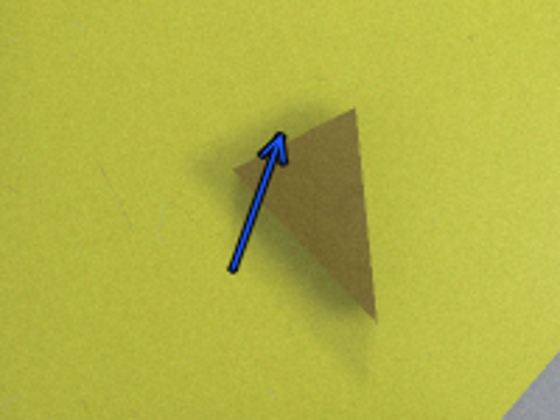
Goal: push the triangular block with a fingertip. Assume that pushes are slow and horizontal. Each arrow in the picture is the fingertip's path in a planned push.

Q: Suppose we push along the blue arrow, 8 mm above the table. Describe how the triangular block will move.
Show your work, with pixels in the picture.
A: The push goes from (232, 269) to (280, 137).
In the picture, it goes mostly up.
The center of mass is at (321, 203).
The push's line passes left of the center of mass.
Pushing up, left of the center of mass, turns it clockwise.
Answer: It slides, and turns clockwise by about 40° (seen from above).
